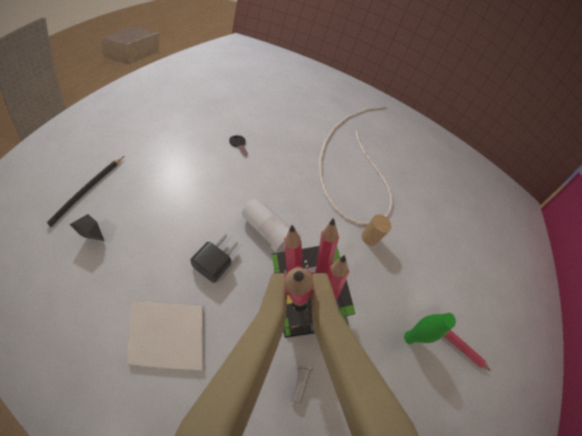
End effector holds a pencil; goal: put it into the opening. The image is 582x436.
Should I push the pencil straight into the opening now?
No. Swing the pencil's back end 12.7° further from the camera, pivoting on its leading end. Then guide it straight in.
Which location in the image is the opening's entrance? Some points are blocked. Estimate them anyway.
[299, 303]
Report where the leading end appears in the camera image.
[299, 298]
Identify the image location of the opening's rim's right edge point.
[307, 303]
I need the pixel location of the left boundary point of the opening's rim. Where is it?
[291, 303]
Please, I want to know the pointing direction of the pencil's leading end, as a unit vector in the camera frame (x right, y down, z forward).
[0.03, 0.35, 0.94]
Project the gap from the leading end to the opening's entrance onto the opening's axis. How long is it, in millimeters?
Unclear from this far: about 9 to 30 mm. A closer look would help.
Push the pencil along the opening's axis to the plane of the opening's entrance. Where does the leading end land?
[299, 303]
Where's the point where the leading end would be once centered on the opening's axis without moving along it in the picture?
[299, 298]
